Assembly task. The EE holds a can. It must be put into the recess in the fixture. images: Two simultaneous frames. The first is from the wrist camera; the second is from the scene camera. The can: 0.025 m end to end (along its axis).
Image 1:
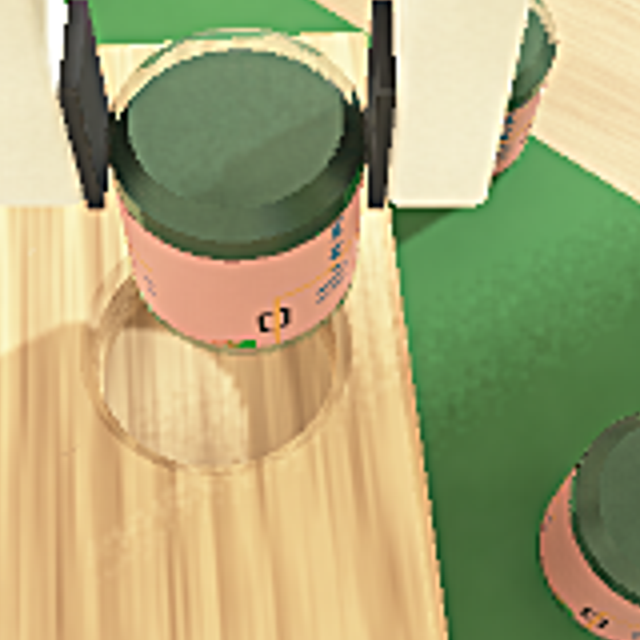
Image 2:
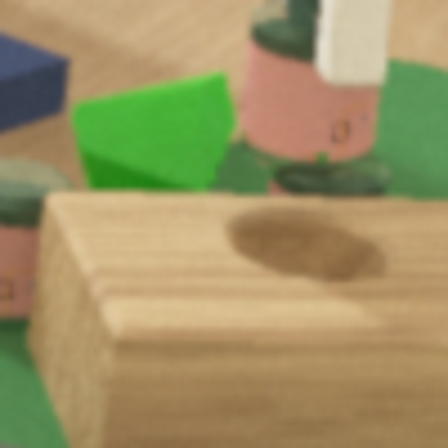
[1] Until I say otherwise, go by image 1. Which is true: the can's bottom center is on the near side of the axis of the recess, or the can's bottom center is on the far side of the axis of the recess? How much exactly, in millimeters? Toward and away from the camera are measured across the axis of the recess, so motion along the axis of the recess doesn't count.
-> Far side, 2.4 mm
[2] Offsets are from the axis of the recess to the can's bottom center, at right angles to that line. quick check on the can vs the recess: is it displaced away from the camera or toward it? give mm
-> away from the camera, 2.4 mm
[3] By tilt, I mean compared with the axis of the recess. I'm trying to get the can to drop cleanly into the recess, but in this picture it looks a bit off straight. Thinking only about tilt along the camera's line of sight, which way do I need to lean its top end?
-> Toward the camera
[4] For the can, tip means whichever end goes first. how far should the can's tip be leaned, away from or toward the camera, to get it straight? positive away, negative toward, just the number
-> +3°
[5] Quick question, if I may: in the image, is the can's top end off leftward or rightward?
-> It is off 2° leftward.
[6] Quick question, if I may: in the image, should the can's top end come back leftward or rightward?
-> It should come back 2° rightward.
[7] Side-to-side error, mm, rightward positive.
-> 3.4 mm
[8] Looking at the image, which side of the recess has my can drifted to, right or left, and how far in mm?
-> Right, 3.4 mm
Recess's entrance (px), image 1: (215, 344)
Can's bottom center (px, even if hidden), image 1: (245, 264)
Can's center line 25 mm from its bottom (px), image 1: (235, 118)
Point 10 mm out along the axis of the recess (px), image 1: (213, 306)
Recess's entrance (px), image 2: (310, 243)
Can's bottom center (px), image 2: (303, 154)
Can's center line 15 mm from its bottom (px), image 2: (312, 70)
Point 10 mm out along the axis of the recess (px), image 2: (319, 188)
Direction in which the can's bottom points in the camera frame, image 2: [-0.06, 0.94, 0.34]
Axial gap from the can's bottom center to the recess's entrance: 14.5 mm
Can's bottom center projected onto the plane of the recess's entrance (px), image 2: (291, 234)
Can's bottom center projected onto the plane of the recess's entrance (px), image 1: (246, 322)
